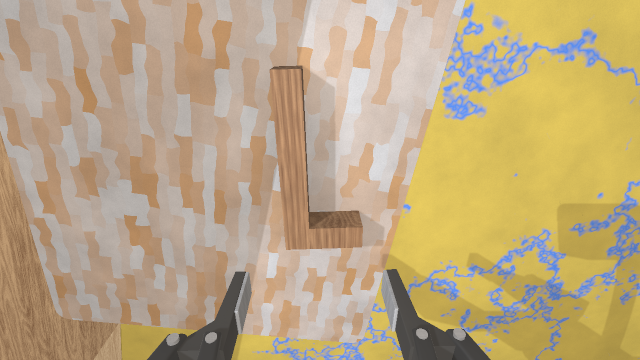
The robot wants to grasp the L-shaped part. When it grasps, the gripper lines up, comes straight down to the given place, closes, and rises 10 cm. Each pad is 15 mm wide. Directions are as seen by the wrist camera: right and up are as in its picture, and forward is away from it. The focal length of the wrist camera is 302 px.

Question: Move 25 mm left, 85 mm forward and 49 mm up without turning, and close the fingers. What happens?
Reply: It's held firmly, and lifts cleanly.

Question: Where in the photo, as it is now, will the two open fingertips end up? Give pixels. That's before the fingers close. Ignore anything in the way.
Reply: [244, 186] and [330, 185]
